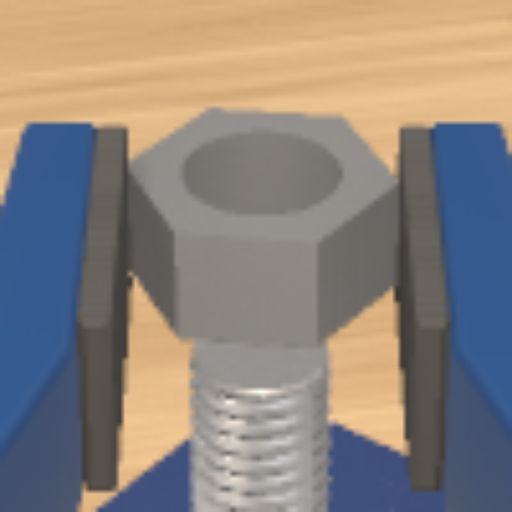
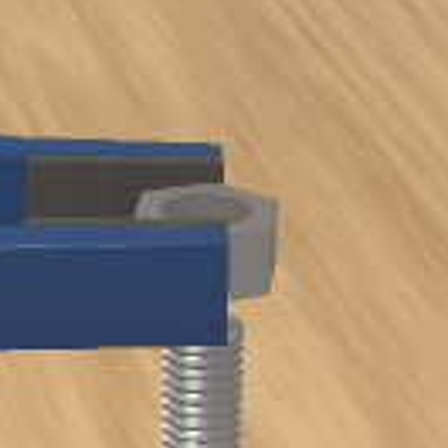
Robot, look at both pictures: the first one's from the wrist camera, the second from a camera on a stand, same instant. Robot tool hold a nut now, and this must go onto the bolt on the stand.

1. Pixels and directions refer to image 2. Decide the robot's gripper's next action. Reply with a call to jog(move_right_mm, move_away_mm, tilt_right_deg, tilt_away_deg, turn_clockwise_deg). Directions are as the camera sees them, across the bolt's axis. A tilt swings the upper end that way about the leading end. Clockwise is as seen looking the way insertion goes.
jog(-0.1, 0.1, 0, 0, 0)
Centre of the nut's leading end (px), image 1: (261, 278)
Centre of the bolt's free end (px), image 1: (260, 351)
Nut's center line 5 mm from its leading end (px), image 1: (261, 217)
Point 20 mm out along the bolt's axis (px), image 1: (260, 101)
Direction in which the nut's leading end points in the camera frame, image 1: [0.00, 0.87, 0.49]
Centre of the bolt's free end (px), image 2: (203, 323)
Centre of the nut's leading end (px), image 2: (204, 277)
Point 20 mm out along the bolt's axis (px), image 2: (206, 164)
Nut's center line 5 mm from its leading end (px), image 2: (205, 237)
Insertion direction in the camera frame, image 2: [-0.04, 0.90, 0.44]
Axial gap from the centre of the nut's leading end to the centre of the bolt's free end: 5.9 mm
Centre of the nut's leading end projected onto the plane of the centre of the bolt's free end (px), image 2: (204, 324)
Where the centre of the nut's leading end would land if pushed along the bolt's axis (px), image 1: (261, 350)
